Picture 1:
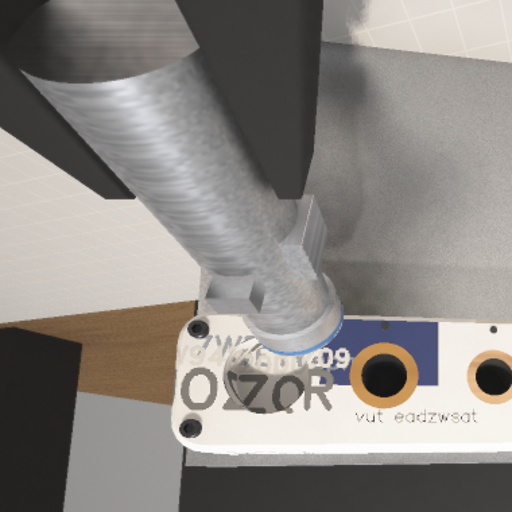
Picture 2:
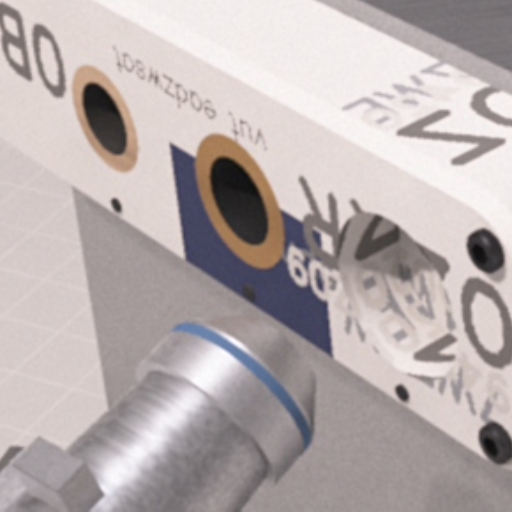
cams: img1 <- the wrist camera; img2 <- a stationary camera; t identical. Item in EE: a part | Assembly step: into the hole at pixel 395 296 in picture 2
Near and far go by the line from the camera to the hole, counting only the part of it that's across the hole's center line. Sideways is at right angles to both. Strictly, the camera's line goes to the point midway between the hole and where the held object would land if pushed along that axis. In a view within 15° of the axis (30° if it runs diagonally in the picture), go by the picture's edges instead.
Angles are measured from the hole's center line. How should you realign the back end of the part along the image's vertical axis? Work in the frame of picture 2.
Tilt it up
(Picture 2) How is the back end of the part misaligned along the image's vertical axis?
Tilted down
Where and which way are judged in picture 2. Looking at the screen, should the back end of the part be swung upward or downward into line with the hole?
upward
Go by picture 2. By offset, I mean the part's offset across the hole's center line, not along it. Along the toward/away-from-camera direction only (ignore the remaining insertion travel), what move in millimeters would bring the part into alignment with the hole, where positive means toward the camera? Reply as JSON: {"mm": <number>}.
{"mm": 14.0}
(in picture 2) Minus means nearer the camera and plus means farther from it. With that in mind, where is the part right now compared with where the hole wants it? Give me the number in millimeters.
+14.0 mm
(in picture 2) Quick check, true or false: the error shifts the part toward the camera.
False
